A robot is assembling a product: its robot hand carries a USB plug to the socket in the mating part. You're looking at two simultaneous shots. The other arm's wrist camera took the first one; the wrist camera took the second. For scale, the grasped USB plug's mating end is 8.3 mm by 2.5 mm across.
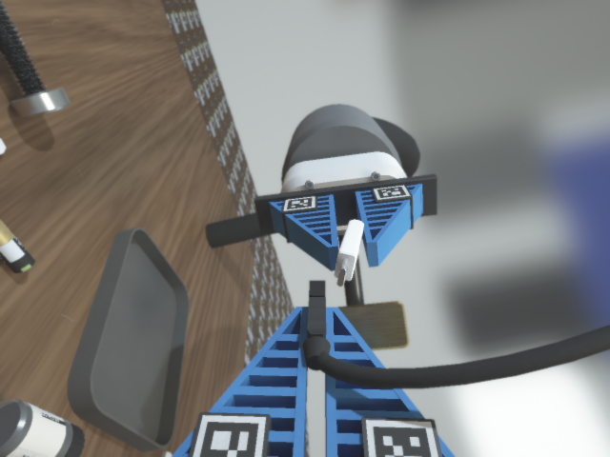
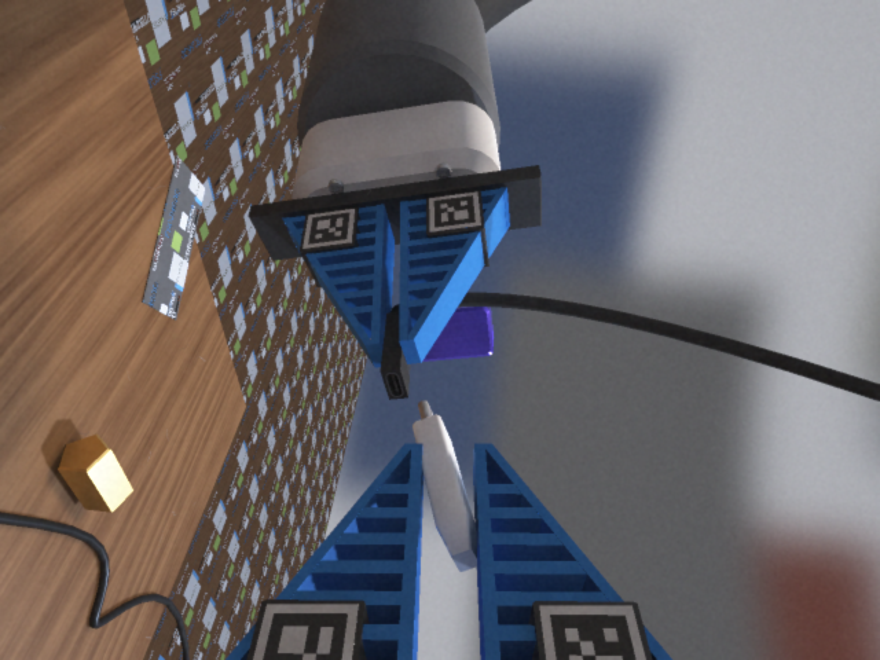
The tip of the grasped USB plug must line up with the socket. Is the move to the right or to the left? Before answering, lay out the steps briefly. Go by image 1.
Tip at (341, 277), socket at (317, 293)
Gap along the axis ≈ 9.9 mm
Pushed straight in, it lands at (342, 294)
Its miss has a component of 25.5 px to the right
Scale that way ≈ 3.0 px/mm
Offset = 25.5 / 3.0 = 8.5 mm
Final answer: left
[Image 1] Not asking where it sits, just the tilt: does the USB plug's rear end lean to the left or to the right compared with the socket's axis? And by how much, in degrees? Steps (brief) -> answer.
Tip at (341, 277)
30 mm back along its center line: (353, 237)
If it were straight, that would be at (338, 236)
The difference has a component of 15.4 px to the right
At about 2.37 px/mm, that's 15.4 / 2.37 = 6.5 mm
Its rear end leans asin(6.5 / 30) = 13° that way, so its tip points to the left
Final answer: right, 13°
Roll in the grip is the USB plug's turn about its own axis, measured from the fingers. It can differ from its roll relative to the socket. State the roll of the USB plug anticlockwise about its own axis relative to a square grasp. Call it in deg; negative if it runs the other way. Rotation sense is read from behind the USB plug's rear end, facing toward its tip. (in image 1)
15
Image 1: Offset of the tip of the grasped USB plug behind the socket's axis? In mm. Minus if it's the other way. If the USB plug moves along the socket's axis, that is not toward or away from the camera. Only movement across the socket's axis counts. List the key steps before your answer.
Tip at (341, 277), socket at (317, 293)
Gap along the axis ≈ 9.9 mm
Pushed straight in, it lands at (342, 294)
Its miss has a component of 1.7 px away from the viewer
Scale that way ≈ 2.4 px/mm
Offset = 1.7 / 2.4 = 0.7 mm
Final answer: 0.7
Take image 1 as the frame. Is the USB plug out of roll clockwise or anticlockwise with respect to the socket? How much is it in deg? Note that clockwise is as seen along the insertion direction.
anticlockwise, 7°
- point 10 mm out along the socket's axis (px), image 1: (317, 276)
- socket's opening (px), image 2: (394, 384)
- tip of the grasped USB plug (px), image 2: (426, 410)
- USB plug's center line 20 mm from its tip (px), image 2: (443, 478)
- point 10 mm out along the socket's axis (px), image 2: (392, 414)
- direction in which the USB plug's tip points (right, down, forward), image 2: [-0.21, -0.63, 0.75]
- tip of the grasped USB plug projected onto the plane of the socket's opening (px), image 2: (426, 381)
